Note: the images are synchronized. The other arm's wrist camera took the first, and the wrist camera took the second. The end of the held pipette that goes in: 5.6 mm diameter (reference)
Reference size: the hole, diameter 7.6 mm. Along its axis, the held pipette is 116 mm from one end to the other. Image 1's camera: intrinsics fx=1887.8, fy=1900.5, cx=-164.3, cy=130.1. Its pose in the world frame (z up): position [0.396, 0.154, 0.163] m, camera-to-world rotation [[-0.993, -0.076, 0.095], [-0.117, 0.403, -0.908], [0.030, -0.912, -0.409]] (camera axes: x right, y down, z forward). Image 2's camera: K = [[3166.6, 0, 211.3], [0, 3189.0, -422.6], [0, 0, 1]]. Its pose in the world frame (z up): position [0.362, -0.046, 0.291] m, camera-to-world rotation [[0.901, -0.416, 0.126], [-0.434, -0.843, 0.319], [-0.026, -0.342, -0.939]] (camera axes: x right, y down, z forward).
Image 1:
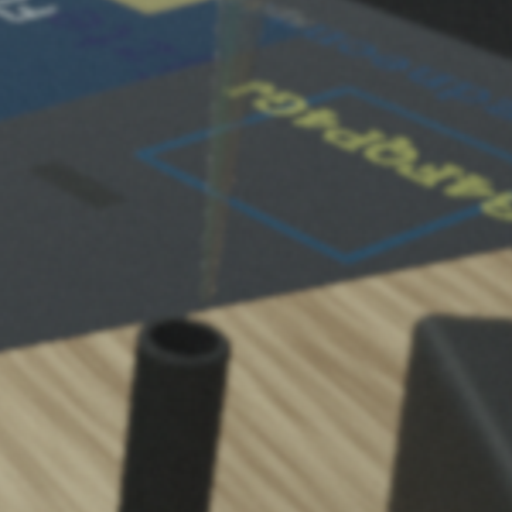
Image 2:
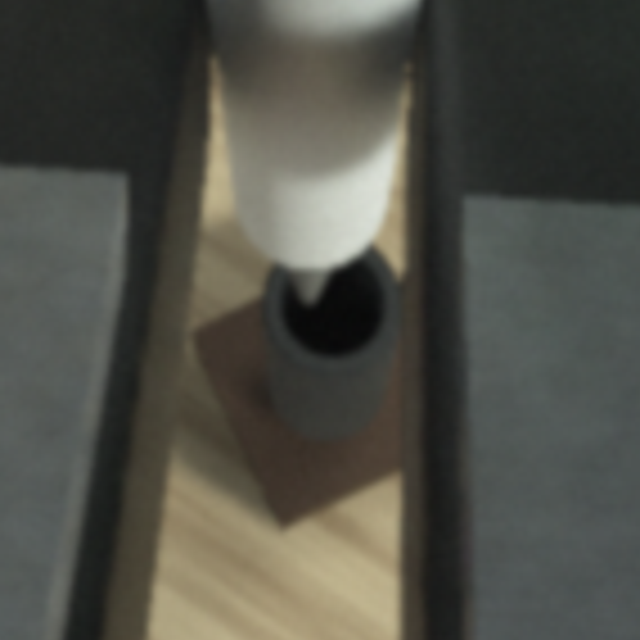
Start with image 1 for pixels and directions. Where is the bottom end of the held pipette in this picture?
[205, 300]
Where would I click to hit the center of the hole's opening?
[184, 338]
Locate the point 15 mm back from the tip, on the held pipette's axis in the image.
[221, 167]
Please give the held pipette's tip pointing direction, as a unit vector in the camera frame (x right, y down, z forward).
[-0.03, 0.91, 0.41]
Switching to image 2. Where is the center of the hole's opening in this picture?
[332, 303]
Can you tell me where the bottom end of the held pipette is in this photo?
[308, 294]
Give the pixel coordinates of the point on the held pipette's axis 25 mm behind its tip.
[309, 240]
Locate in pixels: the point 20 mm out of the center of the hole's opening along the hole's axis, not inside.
[335, 263]
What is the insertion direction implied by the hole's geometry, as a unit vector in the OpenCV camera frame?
[0.03, 0.34, 0.94]
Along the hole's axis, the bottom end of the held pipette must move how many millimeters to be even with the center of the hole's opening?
5 mm
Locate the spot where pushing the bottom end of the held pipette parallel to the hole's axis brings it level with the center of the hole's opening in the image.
[308, 303]
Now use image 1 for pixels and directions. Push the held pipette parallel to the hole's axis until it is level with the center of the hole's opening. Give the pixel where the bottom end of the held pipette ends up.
[199, 343]
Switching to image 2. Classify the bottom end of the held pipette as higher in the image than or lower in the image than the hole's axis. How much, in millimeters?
0 mm
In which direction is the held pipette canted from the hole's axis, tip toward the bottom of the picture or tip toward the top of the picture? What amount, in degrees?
0 degrees
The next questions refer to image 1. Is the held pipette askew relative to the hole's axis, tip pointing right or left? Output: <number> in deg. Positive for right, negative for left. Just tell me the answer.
0
